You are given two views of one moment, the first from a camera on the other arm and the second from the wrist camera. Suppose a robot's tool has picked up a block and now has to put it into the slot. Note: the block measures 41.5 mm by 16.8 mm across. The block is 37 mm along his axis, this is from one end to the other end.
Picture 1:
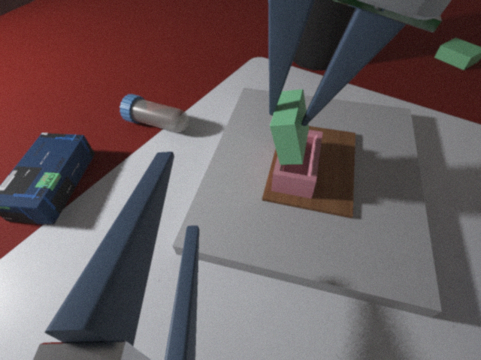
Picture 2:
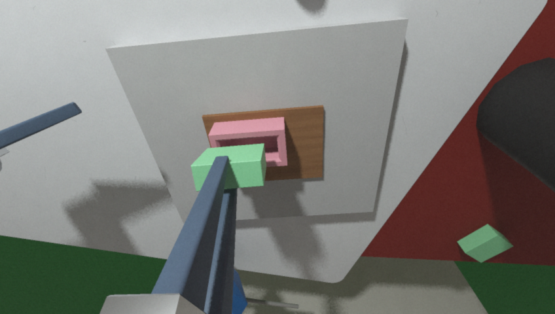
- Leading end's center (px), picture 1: [295, 146]
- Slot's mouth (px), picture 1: [299, 151]
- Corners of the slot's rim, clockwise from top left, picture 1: [291, 132], [314, 135], [308, 174], [282, 169]
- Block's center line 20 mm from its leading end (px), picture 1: [291, 125]
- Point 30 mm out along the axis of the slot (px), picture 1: [304, 123]
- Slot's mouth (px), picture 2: [249, 151]
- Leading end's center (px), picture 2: [237, 156]
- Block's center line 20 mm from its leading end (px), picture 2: [232, 166]
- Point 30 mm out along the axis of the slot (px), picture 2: [245, 174]
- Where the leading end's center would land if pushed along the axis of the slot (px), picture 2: [239, 147]
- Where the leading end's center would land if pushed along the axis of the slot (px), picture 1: [293, 157]

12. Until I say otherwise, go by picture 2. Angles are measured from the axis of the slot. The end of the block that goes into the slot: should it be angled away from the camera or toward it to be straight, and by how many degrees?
Toward the camera, 15°

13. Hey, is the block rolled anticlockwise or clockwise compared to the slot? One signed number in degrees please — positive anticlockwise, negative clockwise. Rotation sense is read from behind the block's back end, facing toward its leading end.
0

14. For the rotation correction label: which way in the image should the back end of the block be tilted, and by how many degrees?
Right, 4°

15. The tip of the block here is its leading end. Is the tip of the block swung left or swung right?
It's swung right.

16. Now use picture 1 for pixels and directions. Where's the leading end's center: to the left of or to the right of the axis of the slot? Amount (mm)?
4.0 mm left

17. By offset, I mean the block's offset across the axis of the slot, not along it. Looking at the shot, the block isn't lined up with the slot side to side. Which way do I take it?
Right
